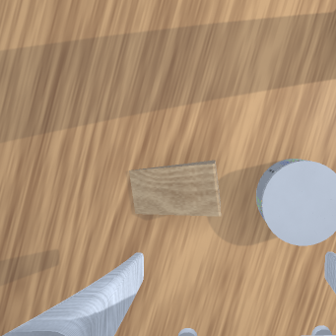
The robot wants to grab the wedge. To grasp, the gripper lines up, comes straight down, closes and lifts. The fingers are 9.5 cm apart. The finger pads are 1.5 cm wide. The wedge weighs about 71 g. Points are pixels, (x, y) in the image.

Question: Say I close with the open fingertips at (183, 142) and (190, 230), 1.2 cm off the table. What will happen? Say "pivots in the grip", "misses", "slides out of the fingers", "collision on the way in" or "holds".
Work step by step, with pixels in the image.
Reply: Way in: clear.
The fingers overlap it by 2.5 cm from their tips.
Width at the pads: 4.8 cm
Once gripped, the pads press on it head-on.
Weight: about 71 g
Center of mass: (186, 187), 0.0 cm horizontally from the middle of where it's gripped
The pads can hold that.
Answer: holds
